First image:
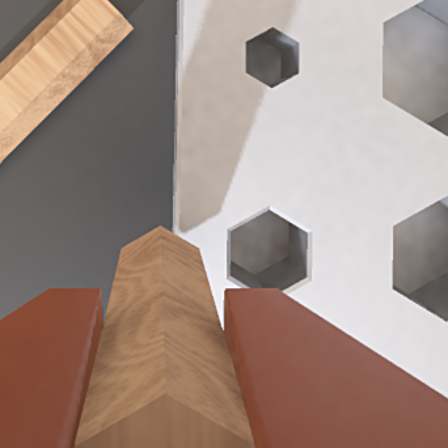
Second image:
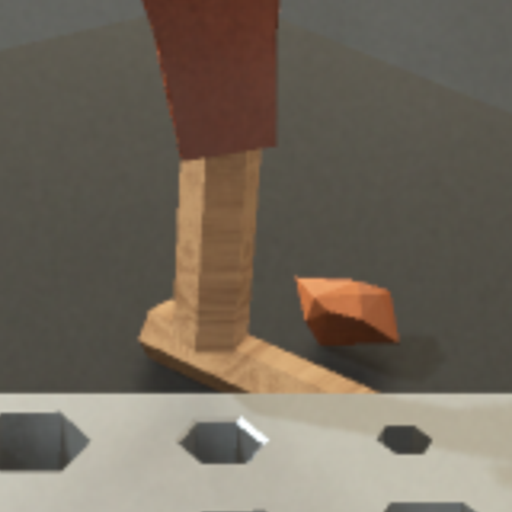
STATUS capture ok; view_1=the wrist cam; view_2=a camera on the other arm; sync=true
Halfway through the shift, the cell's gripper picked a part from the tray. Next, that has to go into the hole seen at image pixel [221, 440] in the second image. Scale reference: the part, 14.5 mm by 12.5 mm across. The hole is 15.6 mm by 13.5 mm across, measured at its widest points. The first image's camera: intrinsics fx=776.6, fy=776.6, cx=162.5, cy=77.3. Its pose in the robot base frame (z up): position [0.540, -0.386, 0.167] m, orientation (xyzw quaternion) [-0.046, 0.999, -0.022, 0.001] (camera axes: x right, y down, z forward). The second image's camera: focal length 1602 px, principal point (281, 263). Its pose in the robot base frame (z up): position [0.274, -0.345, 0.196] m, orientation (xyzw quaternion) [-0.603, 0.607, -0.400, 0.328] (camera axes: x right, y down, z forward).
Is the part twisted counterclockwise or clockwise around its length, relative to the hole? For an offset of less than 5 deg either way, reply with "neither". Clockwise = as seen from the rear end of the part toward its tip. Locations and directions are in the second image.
neither
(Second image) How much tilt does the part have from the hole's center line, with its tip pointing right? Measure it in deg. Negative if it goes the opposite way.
+1
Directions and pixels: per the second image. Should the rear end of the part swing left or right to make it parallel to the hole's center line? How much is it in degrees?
Right, 1 deg
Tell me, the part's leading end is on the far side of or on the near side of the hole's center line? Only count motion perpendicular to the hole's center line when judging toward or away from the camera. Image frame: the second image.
Far side
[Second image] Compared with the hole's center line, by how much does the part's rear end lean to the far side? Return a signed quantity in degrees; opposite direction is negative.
-1
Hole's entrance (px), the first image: (269, 254)
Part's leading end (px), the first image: (160, 270)
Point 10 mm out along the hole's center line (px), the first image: (277, 266)
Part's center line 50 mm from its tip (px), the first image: (162, 384)
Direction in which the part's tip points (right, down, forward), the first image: [-0.01, 0.03, 1.00]
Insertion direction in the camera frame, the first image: [0.00, 0.04, 1.00]
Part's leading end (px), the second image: (210, 336)
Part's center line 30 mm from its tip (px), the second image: (218, 195)
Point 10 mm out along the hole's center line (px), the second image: (224, 394)
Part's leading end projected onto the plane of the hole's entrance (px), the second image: (206, 384)
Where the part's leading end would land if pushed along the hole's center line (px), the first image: (160, 258)
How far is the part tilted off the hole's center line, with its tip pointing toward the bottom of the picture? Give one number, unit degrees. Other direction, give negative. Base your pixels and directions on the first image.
-1
